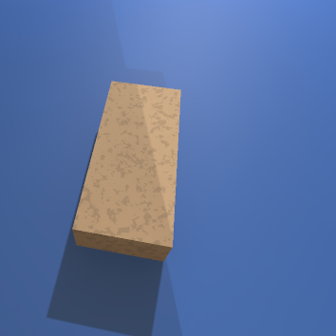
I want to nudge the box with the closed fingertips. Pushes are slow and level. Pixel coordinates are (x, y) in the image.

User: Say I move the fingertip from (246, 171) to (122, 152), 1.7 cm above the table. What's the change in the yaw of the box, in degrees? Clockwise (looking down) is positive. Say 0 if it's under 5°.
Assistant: 0
